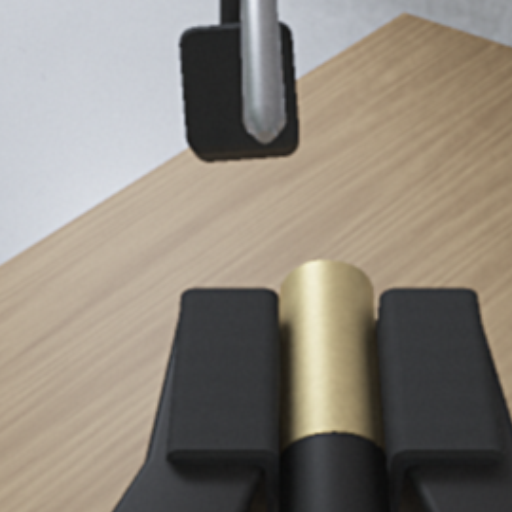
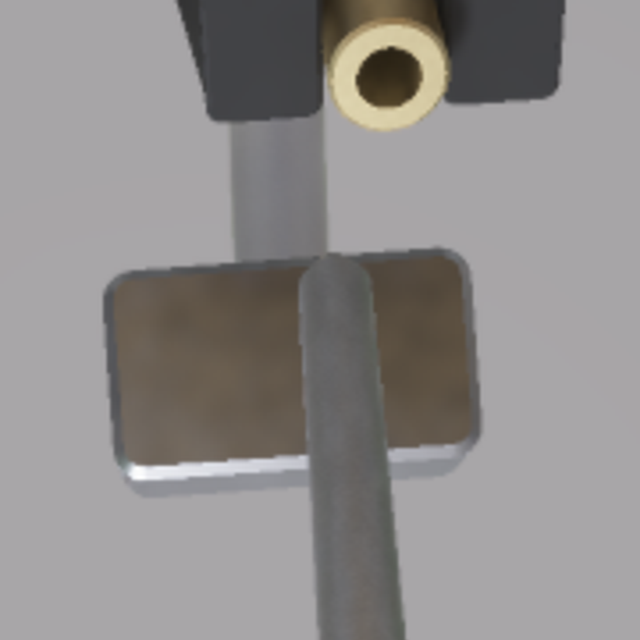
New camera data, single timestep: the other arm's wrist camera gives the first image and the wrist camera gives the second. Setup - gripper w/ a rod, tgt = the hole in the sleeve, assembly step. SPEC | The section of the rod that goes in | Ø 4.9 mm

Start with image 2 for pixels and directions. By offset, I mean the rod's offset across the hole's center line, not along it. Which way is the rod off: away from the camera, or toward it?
toward
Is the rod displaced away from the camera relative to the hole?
No
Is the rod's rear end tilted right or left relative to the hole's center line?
Left
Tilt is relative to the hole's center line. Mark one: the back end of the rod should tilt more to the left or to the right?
right
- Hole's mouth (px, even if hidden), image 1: x=326, y=290
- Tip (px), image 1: x=265, y=136
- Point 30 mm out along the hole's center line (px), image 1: x=320, y=106
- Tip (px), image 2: x=333, y=263
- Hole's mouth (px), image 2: x=389, y=78
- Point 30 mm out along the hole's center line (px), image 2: x=436, y=306
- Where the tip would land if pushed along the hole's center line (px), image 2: x=304, y=77
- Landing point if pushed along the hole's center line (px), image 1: x=262, y=294
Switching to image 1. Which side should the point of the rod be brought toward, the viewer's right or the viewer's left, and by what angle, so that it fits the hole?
The viewer's left, 2°
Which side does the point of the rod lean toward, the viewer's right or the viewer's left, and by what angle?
The viewer's right, 2°
